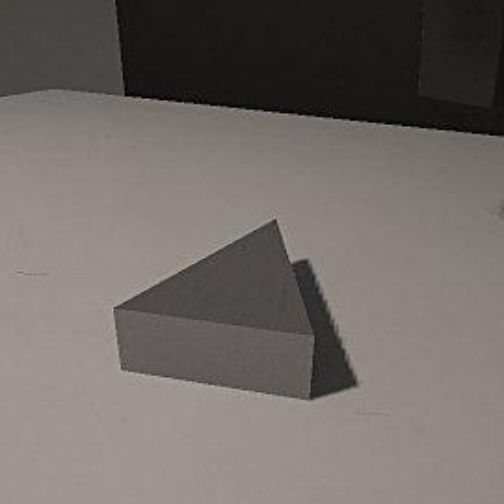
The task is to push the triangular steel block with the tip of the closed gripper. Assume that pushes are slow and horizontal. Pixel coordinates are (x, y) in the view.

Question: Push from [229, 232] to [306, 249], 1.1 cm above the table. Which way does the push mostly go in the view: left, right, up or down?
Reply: right

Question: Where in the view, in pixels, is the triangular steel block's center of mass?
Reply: [238, 307]

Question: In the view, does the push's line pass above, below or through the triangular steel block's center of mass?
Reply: Above it

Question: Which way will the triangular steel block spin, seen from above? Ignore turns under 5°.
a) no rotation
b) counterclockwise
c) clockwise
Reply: c
